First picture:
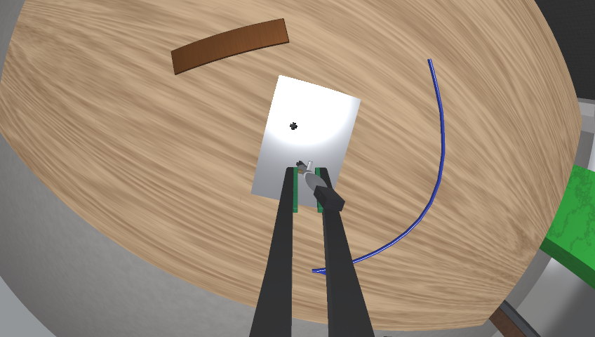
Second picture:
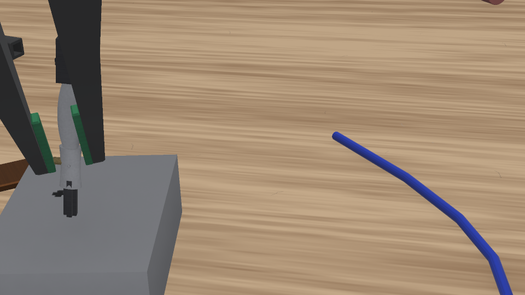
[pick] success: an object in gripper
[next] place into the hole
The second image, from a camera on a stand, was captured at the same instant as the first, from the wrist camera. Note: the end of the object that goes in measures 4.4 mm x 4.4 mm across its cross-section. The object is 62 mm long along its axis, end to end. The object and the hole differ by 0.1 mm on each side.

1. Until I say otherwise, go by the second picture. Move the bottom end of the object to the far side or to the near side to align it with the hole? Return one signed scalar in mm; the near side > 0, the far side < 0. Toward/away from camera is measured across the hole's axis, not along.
-24
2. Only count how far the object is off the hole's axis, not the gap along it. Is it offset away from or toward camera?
Toward
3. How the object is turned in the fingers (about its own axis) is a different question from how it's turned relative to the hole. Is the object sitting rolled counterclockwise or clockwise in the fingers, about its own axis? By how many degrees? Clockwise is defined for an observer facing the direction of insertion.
Hard to tell from this view: somewhere between 35° clockwise and 0°. I'd look again from closer, or from another side.
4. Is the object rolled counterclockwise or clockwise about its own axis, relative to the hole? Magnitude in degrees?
Can't tell exactly from this view: somewhere between 10° clockwise and 25° counterclockwise. A closer look or another angle would help.
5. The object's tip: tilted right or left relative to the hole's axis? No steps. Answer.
left
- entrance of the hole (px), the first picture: (293, 126)
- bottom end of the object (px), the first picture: (299, 163)
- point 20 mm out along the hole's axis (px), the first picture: (296, 128)
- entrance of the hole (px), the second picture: (59, 193)
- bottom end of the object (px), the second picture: (70, 214)
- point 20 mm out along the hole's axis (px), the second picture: (51, 143)
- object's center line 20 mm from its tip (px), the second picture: (70, 161)
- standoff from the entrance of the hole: 4 mm
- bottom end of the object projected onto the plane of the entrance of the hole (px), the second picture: (72, 224)
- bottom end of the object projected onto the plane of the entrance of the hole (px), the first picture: (298, 162)
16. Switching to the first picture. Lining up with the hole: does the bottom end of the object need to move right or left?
left
